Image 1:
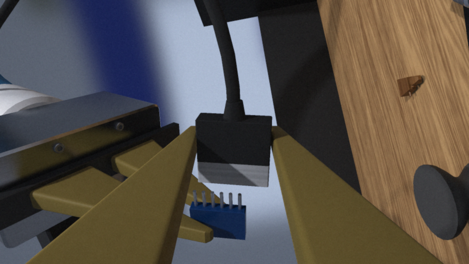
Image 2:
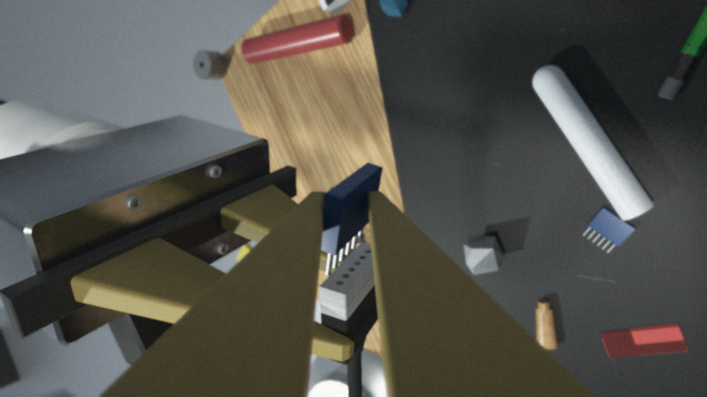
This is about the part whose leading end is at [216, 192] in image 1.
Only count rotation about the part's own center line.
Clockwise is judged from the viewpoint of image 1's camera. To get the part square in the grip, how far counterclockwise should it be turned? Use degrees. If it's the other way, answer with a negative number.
-27
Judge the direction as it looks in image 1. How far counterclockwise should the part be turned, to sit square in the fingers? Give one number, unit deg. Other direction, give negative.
-27
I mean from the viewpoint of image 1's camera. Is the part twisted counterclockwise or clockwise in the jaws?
counterclockwise
